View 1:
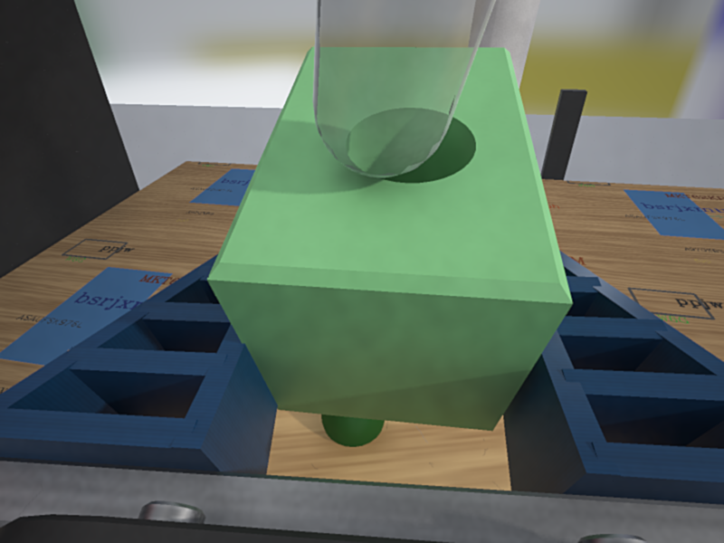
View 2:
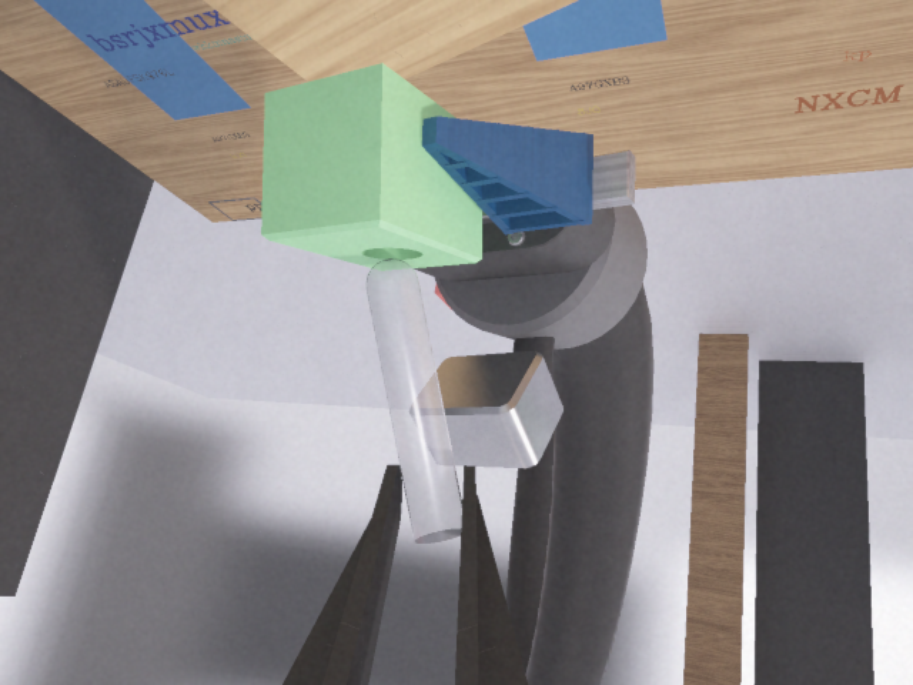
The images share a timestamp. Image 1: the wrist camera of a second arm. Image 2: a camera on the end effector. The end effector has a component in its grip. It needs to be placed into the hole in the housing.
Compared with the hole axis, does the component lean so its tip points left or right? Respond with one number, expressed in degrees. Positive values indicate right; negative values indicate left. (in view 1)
-10
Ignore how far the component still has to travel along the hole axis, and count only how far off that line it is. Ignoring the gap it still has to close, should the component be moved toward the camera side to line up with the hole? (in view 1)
No
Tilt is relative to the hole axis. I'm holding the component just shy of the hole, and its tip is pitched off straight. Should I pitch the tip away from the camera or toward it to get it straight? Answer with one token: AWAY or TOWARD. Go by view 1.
TOWARD
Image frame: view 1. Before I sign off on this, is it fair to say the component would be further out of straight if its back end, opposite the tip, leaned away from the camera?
No
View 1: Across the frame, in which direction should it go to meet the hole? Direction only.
right
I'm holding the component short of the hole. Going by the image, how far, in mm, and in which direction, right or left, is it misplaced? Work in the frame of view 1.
4.2 mm, left
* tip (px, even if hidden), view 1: (371, 158)
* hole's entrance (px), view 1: (410, 141)
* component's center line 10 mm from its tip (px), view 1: (389, 72)
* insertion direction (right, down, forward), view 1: [0.04, 0.63, 0.78]
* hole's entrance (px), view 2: (392, 254)
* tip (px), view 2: (387, 259)
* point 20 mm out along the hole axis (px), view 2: (391, 336)
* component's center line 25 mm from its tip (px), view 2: (406, 357)
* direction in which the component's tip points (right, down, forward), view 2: [-0.20, -0.98, 0.07]
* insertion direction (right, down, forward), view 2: [0.01, -1.00, 0.06]
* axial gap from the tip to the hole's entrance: 0.4 mm
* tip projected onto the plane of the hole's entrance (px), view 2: (387, 258)
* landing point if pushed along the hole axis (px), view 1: (372, 162)
